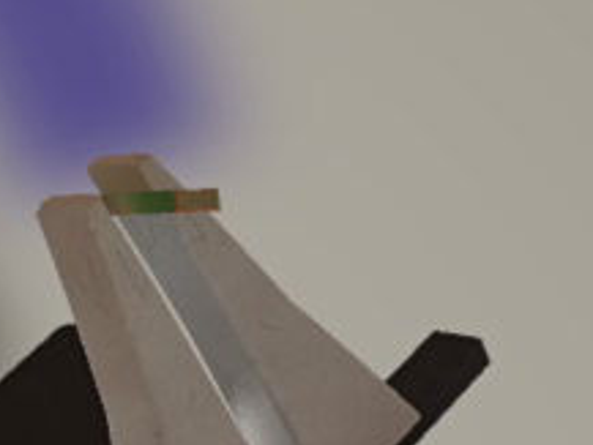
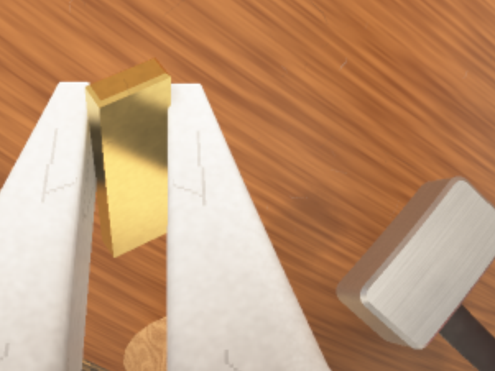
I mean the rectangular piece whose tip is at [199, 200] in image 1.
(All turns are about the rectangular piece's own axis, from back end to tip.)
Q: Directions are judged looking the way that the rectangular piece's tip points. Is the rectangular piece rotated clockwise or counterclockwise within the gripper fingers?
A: counterclockwise
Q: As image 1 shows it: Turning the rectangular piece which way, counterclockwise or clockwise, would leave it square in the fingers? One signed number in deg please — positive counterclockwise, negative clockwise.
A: 31
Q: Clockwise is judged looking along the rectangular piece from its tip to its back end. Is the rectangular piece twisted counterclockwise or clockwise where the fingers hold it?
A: clockwise
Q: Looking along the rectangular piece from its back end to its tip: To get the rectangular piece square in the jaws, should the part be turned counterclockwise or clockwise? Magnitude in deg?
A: clockwise, 31°
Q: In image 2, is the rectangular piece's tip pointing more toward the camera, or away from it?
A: away
